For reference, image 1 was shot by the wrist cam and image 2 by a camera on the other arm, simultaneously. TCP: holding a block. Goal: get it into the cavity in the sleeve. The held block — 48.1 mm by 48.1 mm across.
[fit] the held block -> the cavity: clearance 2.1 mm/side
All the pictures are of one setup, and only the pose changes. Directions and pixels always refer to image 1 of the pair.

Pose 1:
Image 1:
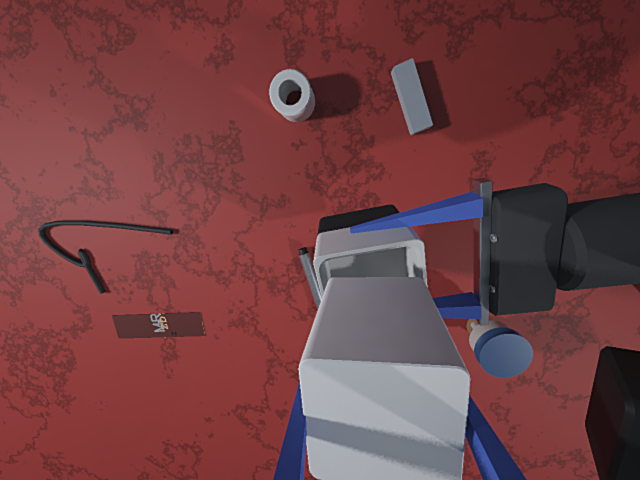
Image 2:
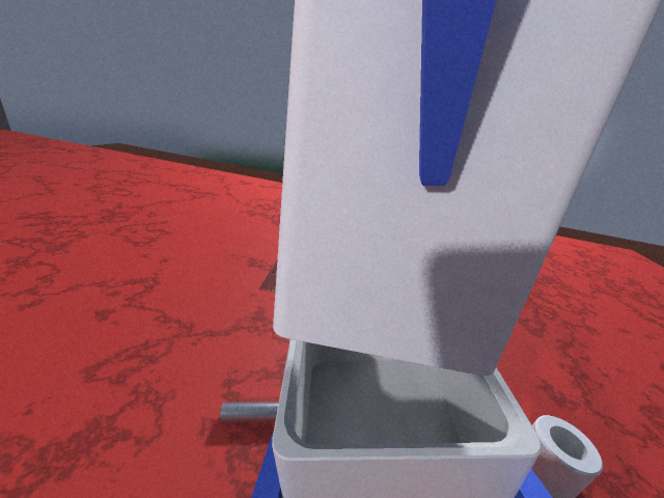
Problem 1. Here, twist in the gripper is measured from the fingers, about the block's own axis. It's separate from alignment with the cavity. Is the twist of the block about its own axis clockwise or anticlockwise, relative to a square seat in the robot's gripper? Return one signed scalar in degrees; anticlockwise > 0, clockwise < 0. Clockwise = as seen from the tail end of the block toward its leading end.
2.2
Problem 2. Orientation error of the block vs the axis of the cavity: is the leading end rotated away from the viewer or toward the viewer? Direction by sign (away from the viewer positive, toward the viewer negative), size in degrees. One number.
8.9
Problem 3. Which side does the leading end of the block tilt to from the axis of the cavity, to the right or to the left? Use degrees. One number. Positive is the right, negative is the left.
5.0
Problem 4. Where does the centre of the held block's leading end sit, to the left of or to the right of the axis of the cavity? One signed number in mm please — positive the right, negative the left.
-2.4
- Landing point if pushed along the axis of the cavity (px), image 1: (371, 300)

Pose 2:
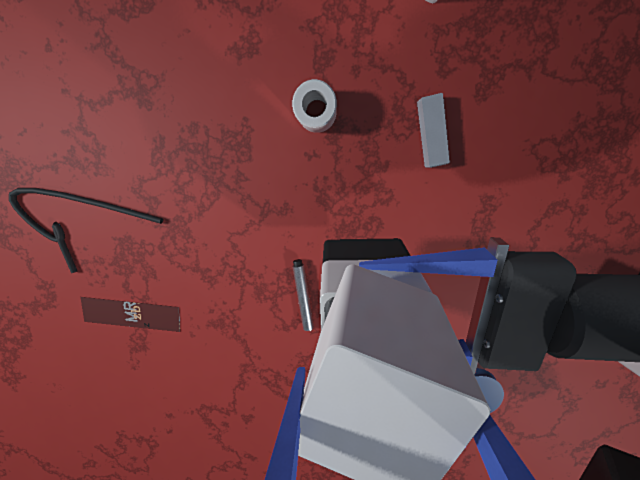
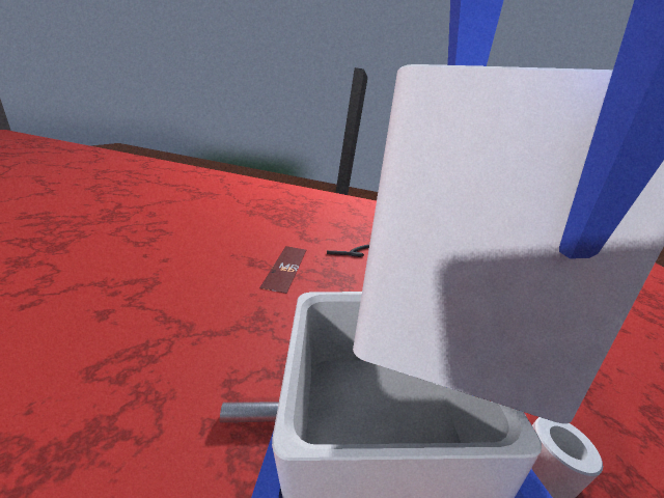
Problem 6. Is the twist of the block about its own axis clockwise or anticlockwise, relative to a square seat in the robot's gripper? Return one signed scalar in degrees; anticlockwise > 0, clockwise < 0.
-19.9
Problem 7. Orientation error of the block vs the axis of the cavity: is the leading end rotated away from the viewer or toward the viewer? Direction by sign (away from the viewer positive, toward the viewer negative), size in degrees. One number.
8.7
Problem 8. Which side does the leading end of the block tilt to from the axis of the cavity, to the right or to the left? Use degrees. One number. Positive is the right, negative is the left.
6.3
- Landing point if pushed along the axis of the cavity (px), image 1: (374, 311)
